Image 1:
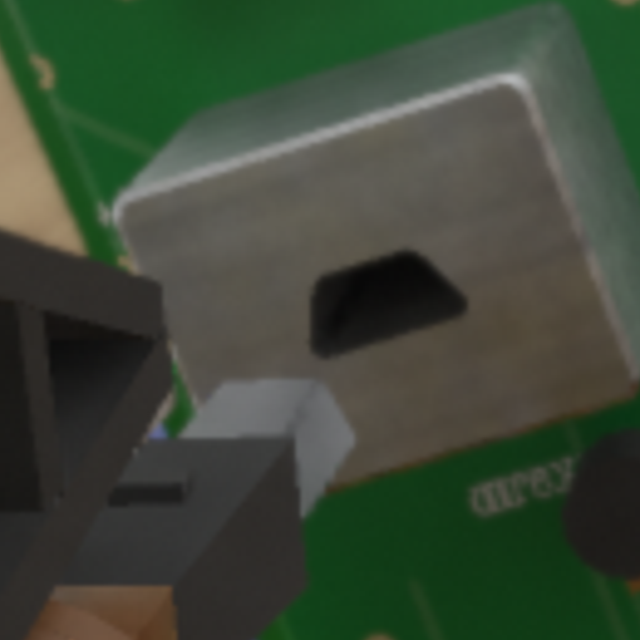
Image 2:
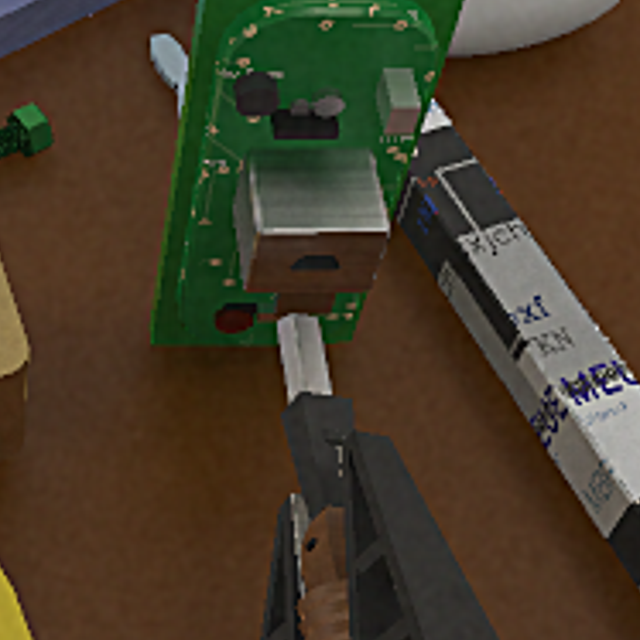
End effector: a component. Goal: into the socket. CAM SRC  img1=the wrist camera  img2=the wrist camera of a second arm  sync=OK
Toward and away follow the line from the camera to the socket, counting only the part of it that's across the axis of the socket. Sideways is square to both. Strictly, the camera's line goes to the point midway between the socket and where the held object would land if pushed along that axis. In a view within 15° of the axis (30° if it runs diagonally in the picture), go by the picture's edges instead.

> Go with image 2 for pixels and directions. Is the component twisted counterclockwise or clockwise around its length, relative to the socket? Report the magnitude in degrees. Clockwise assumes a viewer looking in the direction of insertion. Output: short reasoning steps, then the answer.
Across its tip, its midline runs from (279, 317) to (321, 324)
Matched to the socket, that would run from (277, 321) to (323, 320)
So it's rolled about 17° clockwise
=> clockwise, 17°
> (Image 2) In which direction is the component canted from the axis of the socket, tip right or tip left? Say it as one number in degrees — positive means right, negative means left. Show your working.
Tip at (300, 320)
30 mm back along its center line: (333, 501)
If it were straight, that would be at (331, 505)
The difference has a component of 2.3 px right
At about 7.44 px/mm, that's 2.3 / 7.44 = 0.3 mm
Its tail end leans asin(0.3 / 30) = 1° that way, so its tip points left
=> -1
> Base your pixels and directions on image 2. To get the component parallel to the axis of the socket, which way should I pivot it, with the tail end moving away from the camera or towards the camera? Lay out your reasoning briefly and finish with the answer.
If it were straight, the component would be seen about 57° from end-on
It's seen about 55° from end-on
Its tail end leans 57 - 55 = 2° towards the camera, so its tip points away from the camera
=> away
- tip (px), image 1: (275, 411)
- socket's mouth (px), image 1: (378, 300)
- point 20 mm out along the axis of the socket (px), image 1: (298, 437)
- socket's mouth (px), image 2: (316, 263)
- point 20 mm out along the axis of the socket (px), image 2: (337, 376)
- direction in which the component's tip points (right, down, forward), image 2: [-0.07, -0.72, 0.69]
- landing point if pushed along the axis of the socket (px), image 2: (291, 268)
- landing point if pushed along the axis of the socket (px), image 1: (315, 347)
